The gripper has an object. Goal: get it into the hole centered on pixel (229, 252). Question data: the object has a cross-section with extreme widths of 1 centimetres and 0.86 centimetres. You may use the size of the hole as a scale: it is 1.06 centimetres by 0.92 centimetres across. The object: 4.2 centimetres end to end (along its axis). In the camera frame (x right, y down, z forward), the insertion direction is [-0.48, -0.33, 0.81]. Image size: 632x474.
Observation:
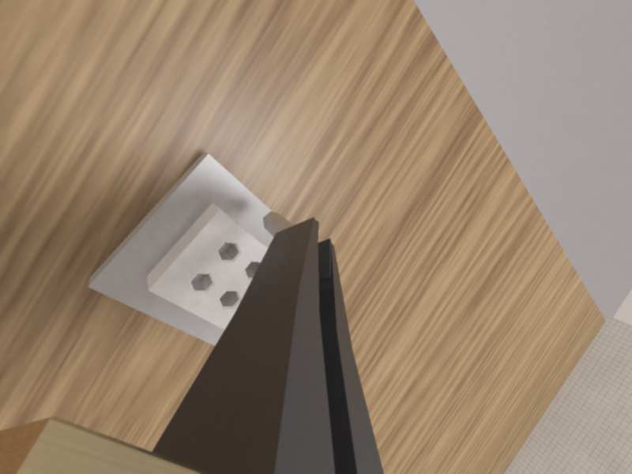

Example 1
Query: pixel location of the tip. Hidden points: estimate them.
[271, 220]
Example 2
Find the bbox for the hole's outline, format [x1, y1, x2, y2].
[219, 243, 239, 261]
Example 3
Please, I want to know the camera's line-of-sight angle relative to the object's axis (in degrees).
25°
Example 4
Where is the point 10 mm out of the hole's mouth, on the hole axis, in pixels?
[234, 260]
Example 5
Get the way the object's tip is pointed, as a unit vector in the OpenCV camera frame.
[-0.43, -0.33, 0.84]
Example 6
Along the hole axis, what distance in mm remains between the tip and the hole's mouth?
9 mm
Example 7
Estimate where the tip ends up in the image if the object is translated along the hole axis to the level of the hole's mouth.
[265, 215]
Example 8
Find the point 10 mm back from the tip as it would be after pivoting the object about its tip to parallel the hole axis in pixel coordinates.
[279, 226]
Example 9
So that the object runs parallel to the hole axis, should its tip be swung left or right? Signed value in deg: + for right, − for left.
-3
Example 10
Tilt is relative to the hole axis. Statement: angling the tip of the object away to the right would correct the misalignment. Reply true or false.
false
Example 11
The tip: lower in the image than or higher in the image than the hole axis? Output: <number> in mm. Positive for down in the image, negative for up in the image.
-16
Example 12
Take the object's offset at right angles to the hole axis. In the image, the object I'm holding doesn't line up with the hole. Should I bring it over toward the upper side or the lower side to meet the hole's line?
lower
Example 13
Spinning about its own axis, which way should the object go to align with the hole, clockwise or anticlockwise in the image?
It should go anticlockwise.
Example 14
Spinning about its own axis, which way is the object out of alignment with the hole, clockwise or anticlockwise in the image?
It's out clockwise.
